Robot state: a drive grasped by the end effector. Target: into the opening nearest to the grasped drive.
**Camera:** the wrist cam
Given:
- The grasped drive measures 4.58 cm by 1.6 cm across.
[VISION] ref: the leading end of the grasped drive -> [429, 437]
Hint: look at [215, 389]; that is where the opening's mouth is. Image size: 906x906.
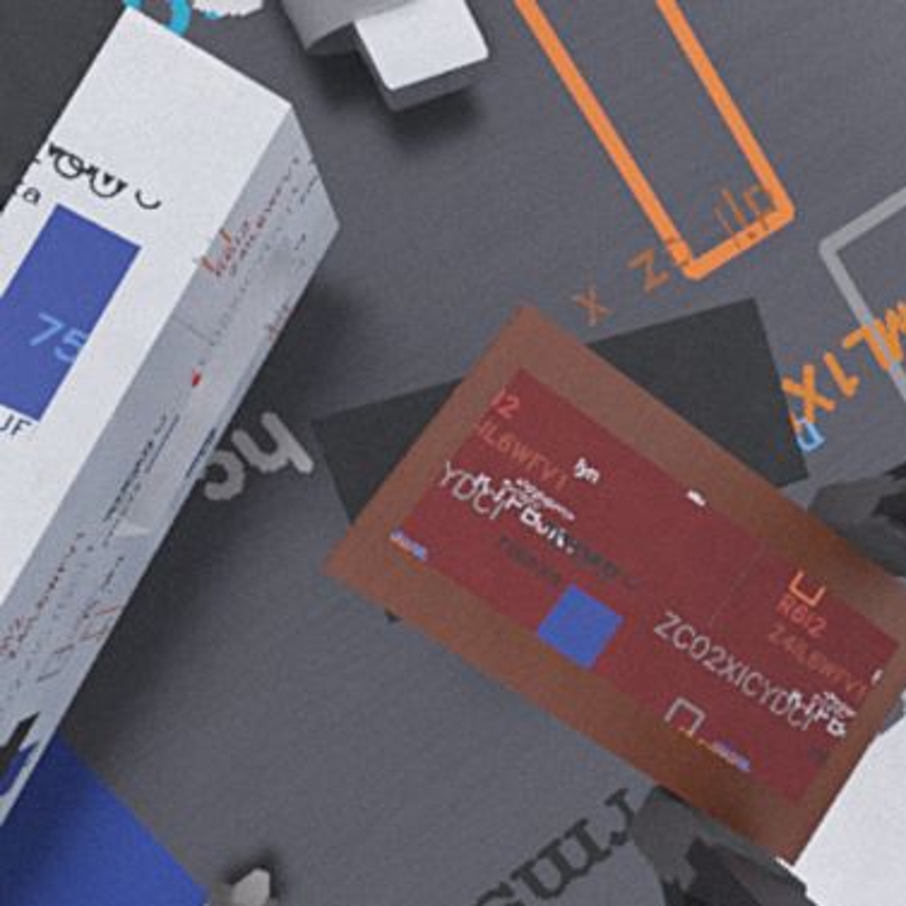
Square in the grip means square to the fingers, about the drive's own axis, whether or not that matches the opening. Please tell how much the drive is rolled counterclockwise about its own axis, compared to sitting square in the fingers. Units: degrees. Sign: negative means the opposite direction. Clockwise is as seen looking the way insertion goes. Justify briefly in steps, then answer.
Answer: Across its tip, its midline runs from [330, 567] to [523, 315]
Square in the fingers, that would run from [329, 567] to [523, 316]
So it's rolled about 2° counterclockwise
Answer: 2

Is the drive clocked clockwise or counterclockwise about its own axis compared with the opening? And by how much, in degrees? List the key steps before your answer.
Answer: Across its tip, its midline runs from [330, 567] to [523, 315]
Matched to the opening, that would run from [331, 567] to [523, 314]
So it's rolled about 2° clockwise
Answer: 2° clockwise

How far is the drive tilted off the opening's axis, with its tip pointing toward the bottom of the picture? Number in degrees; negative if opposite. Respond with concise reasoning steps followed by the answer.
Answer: Tip at [429, 437]
50 mm back along its center line: [708, 630]
If it were straight, that would be at [724, 588]
The difference has a component of 44.4 px toward the bottom of the picture
At about 6.28 px/mm, that's 44.4 / 6.28 = 7.1 mm
Its rear end leans asin(7.1 / 50) = 8° that way, so its tip points toward the top of the picture
Answer: -8

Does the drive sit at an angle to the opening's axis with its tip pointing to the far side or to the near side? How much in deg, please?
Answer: 6° to the far side

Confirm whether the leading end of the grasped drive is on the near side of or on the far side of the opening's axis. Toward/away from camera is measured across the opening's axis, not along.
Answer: Near side

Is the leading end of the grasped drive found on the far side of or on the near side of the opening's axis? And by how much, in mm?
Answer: 19.7 mm to the near side

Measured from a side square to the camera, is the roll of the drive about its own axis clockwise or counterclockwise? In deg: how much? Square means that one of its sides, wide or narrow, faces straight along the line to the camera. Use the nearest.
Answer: 4° clockwise

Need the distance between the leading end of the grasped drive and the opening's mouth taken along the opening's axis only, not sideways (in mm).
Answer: 30.9

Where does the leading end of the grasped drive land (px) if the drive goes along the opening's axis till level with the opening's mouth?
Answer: [209, 324]
